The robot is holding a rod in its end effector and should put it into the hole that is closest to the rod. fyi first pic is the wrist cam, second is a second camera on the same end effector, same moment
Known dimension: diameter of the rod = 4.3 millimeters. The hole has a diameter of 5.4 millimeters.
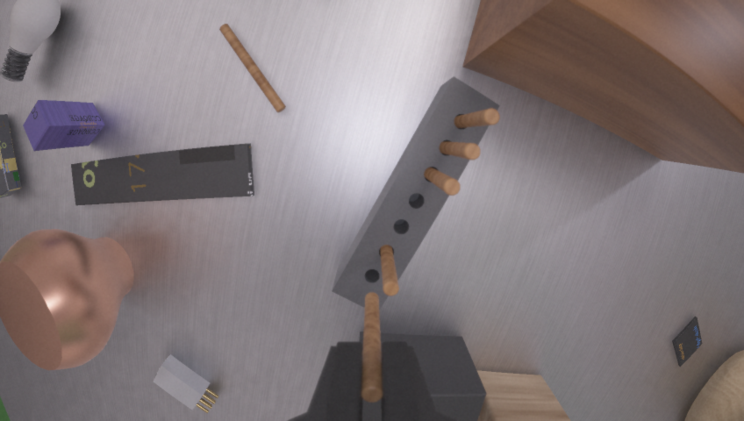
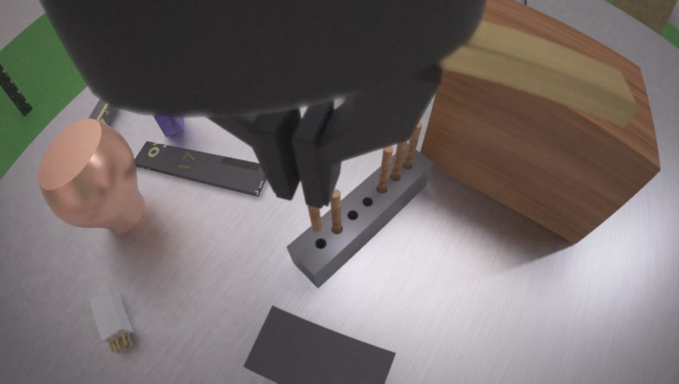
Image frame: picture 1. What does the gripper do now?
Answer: It's lined up and straight, so guide it straight in.
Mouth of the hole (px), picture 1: [372, 276]
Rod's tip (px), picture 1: [371, 298]
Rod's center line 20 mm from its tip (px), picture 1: [371, 330]
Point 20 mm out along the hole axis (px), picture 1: [372, 300]
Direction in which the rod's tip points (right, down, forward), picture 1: [0.00, -0.20, 0.98]
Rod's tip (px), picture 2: [317, 227]
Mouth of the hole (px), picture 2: [320, 243]
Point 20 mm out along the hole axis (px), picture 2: [317, 224]
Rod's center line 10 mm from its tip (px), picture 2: [315, 216]
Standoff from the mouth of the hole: 17.4 mm
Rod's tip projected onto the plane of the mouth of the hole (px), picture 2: [320, 244]
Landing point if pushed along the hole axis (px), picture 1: [371, 277]
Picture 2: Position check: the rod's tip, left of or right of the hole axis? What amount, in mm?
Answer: 0.3 mm left
